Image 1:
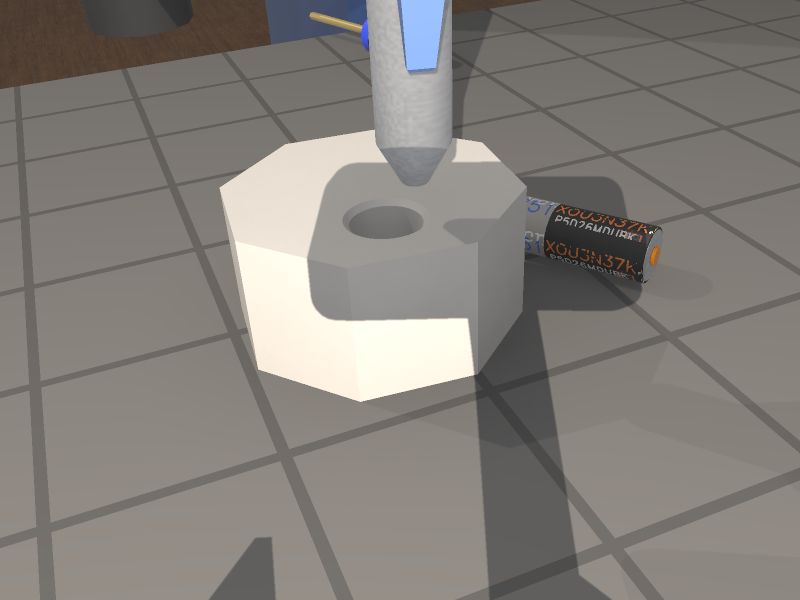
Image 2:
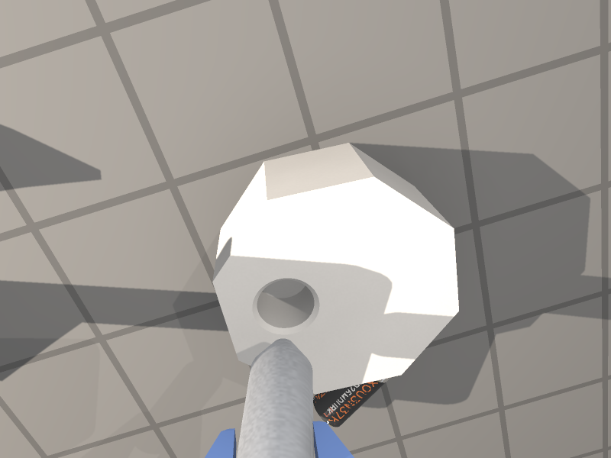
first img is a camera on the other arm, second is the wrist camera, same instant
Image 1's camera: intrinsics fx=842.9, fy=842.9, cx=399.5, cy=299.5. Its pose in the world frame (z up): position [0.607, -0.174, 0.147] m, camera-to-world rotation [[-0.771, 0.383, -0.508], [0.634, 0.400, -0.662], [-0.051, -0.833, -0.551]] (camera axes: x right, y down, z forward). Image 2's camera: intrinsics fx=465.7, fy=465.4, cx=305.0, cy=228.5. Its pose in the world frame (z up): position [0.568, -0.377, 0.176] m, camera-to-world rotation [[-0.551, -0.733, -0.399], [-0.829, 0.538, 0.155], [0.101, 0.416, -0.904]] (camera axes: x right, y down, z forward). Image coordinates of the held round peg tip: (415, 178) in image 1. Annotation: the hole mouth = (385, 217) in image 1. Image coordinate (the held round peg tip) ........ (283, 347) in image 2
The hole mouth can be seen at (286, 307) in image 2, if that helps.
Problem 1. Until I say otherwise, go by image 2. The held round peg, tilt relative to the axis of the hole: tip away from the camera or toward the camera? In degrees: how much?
0°

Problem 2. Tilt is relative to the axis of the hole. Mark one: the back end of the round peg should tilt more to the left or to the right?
right

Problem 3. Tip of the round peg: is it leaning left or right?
Right.

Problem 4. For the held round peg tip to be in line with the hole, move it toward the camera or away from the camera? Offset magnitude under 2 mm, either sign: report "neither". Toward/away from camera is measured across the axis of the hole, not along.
Toward

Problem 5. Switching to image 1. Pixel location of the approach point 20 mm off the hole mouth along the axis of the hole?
(381, 147)

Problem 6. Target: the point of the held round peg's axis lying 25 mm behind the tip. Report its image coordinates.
(412, 87)

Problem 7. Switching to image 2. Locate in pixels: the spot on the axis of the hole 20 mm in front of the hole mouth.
(290, 344)

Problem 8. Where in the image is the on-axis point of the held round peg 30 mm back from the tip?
(278, 420)

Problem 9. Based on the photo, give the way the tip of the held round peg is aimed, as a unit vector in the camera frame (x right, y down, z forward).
[0.00, -0.42, 0.91]

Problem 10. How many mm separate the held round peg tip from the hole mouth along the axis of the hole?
11.3 mm

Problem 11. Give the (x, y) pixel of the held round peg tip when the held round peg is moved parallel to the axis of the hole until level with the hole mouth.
(281, 326)

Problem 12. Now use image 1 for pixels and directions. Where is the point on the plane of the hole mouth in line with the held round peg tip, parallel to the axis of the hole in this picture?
(416, 217)

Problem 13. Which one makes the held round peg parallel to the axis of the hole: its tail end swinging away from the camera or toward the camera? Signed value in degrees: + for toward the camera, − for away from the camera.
-6
